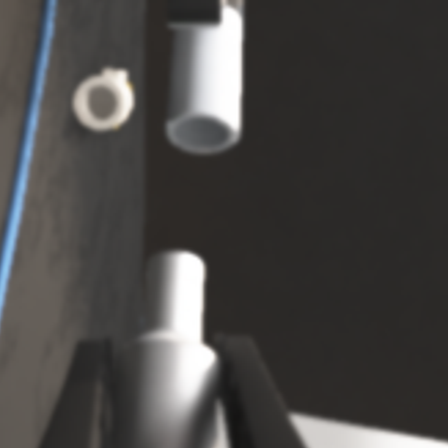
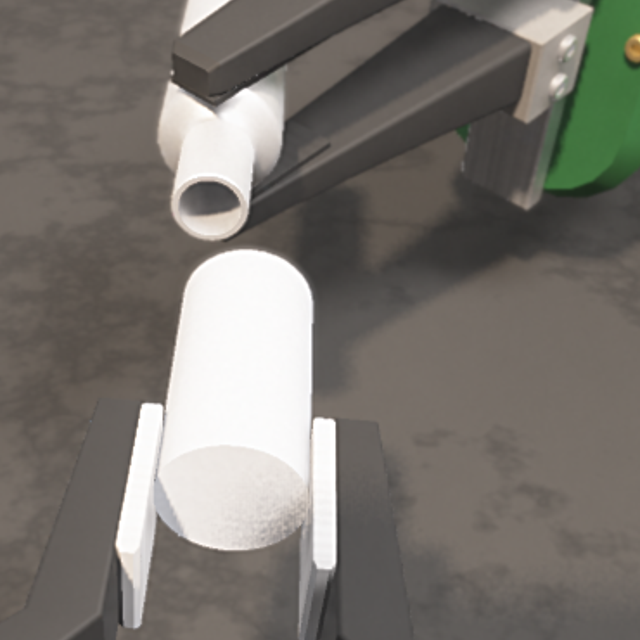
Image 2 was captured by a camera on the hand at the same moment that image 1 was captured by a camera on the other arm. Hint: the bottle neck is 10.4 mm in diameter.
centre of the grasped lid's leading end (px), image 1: x=201, y=133
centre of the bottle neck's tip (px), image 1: x=174, y=264
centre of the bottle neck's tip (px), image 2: x=209, y=208
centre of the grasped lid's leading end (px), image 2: x=247, y=303
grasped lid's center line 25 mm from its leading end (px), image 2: x=234, y=462
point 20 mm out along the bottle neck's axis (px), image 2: x=196, y=299
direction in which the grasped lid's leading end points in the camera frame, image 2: [0.05, -0.70, 0.71]
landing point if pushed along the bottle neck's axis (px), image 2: x=258, y=184
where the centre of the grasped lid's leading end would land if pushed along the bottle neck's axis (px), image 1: x=195, y=249

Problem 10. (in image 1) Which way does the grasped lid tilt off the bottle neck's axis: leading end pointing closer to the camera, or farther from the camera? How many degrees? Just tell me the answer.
0°

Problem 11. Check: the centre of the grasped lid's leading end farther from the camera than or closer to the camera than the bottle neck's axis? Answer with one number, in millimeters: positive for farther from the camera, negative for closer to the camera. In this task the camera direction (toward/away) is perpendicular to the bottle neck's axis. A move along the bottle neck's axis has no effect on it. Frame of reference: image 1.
-6.5

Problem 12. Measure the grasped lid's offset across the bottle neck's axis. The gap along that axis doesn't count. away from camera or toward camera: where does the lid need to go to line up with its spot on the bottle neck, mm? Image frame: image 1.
away from camera, 6.5 mm

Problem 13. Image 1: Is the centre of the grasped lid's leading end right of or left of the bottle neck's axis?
right

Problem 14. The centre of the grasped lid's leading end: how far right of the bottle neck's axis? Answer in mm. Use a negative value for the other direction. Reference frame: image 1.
3.8
